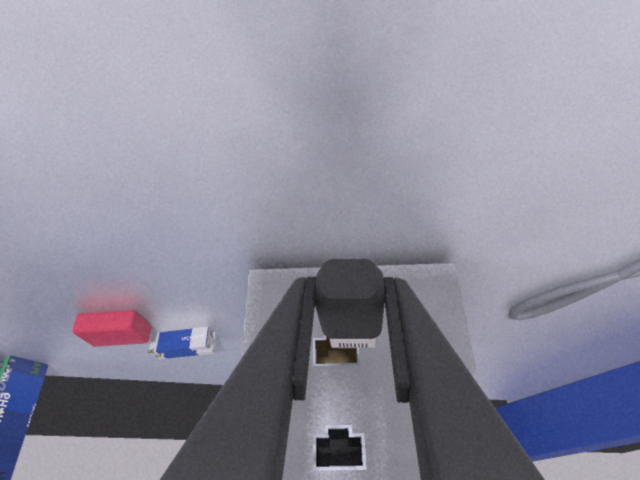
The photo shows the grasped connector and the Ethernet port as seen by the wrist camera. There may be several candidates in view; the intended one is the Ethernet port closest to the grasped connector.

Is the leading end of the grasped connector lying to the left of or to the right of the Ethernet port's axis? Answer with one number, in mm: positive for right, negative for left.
4.9
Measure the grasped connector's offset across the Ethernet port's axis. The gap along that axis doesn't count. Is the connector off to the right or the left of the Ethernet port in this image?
The right
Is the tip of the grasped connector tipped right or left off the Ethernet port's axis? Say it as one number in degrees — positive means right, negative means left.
2.3
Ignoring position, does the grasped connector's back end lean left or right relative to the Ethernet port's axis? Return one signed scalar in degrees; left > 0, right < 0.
2.3
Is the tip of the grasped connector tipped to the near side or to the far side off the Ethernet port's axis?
Far side
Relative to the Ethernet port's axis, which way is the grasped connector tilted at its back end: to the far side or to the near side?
Near side
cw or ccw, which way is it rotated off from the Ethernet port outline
cw
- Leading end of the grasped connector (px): (353, 335)
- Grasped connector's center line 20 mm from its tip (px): (351, 309)
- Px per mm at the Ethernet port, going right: 3.4
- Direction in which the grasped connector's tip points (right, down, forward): [0.08, 0.48, 0.87]
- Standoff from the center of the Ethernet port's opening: 12.4 mm
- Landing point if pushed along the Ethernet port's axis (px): (352, 351)
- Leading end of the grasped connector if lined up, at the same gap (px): (335, 335)
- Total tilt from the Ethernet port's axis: 5.3 degrees
